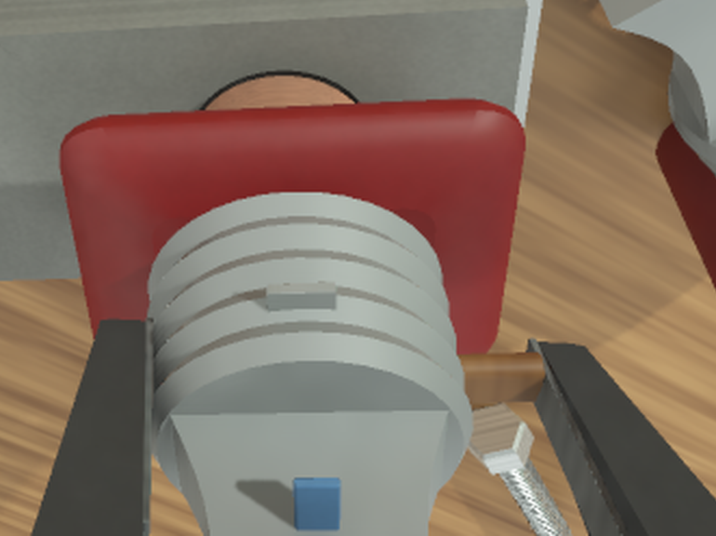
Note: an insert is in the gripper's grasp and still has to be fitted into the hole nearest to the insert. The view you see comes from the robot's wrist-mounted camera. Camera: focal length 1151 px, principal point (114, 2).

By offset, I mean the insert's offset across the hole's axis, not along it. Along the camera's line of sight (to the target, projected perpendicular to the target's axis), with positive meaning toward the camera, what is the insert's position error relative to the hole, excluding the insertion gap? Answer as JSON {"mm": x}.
{"mm": 2}
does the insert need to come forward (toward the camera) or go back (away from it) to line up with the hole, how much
back, 2 mm
